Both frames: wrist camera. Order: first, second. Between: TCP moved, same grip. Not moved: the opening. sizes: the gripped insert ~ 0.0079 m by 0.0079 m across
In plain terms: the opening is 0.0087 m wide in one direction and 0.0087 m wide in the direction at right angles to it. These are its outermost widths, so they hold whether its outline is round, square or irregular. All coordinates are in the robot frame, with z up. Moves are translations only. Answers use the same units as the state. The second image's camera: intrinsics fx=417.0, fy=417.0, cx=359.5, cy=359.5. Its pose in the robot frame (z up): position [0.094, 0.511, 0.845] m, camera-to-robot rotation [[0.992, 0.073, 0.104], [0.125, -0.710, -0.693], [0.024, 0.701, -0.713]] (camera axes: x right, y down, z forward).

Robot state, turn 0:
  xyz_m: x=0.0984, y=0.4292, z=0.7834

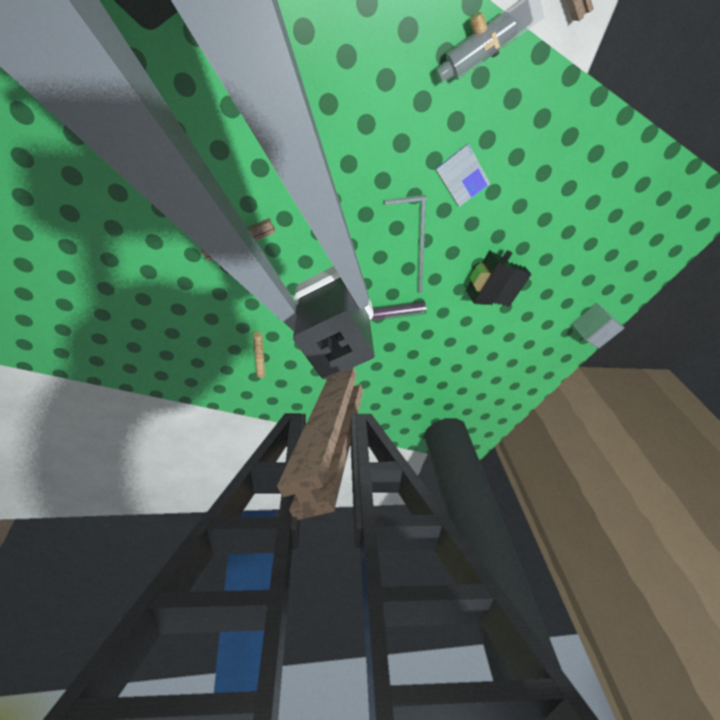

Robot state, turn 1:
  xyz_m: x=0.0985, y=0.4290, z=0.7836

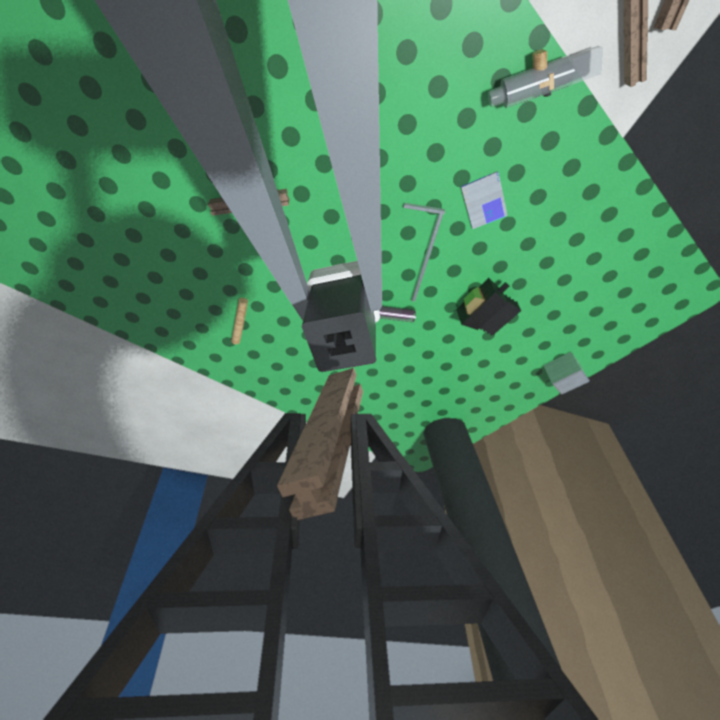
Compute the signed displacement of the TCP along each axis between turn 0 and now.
x=0.0001, y=-0.0002, z=0.0002
